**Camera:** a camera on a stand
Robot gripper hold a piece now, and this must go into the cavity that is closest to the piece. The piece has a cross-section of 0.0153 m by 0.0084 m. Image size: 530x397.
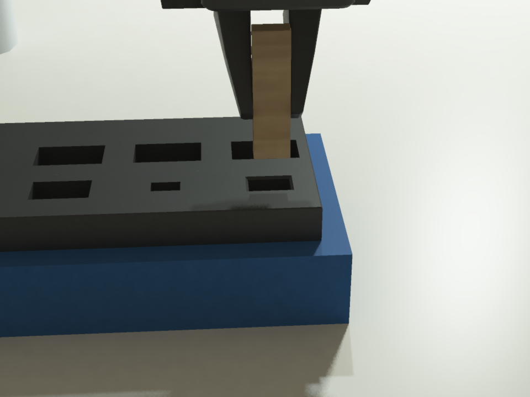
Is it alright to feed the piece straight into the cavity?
Yes. It's lined up and straight, so slide it straight in.
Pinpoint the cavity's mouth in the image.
(269, 183)
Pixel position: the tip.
(271, 154)
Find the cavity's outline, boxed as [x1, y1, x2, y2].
[247, 176, 291, 190]
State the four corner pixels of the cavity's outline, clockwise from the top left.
(247, 177), (289, 176), (291, 188), (249, 190)
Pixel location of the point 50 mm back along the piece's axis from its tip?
(271, 42)
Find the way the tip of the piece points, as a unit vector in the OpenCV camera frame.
[0.01, 0.87, 0.49]
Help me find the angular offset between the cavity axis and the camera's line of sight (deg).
62°
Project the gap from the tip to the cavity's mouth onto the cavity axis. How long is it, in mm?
13.8 mm
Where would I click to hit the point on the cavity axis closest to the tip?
(269, 154)
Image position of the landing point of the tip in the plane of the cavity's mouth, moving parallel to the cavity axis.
(271, 183)
